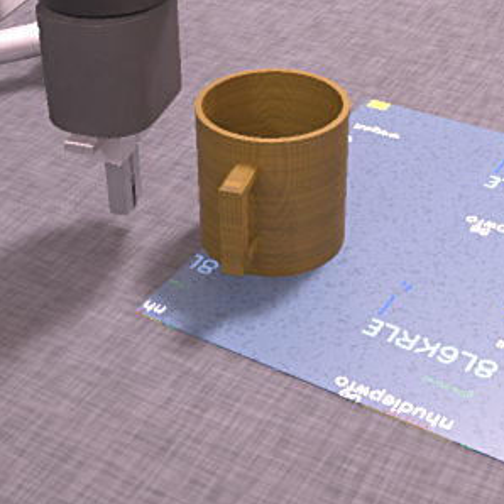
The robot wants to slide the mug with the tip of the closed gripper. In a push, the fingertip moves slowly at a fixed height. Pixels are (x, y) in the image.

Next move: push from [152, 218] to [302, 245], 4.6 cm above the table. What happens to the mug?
It slides, and turns counterclockwise by about 35° (seen from above).
